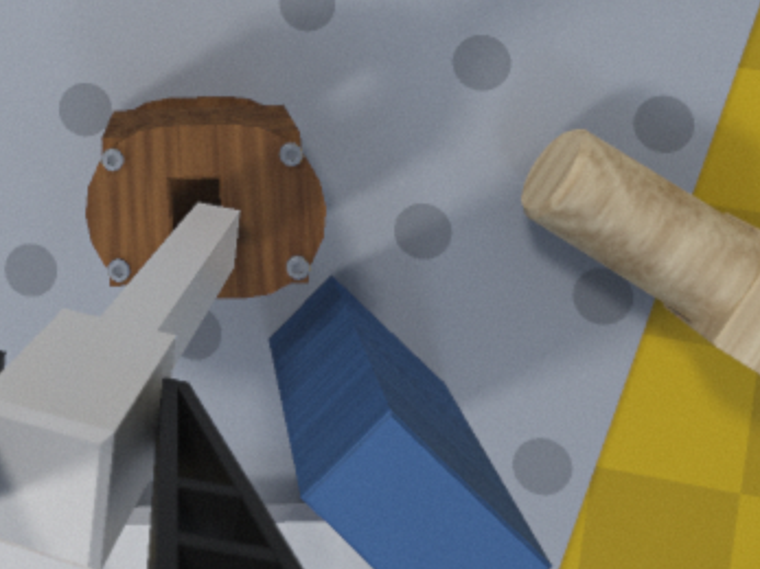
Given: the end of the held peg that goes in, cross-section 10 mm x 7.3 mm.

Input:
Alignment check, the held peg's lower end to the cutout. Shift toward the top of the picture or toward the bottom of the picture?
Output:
up

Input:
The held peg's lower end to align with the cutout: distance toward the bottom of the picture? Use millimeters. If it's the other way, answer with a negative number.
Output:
-2.8

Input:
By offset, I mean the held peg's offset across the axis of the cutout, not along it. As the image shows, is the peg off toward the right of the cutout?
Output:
Yes

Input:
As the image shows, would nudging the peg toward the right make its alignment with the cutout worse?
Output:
Yes

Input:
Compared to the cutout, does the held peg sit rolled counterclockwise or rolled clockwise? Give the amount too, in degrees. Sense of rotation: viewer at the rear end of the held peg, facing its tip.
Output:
clockwise, 9.5 degrees

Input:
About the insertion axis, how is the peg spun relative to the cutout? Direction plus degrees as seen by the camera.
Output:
CW 9.5°

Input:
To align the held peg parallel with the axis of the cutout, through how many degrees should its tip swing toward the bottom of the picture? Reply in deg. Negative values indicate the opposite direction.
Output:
1.4

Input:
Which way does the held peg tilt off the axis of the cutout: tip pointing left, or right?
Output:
right

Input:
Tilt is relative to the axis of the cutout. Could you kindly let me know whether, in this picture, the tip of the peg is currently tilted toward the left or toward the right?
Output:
The tip is tilted toward the right.
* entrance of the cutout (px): [196, 211]
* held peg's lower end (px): [215, 234]
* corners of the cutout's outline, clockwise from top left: [170, 180], [219, 179], [223, 243], [174, 244]
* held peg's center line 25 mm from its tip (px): [184, 279]
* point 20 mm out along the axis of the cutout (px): [197, 241]

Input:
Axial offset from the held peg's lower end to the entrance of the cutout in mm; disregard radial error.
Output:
Can't tell exactly when looking along the axis: about 0 to 21 mm. A look from the side would settle it.
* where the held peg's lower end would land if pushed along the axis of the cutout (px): [215, 228]
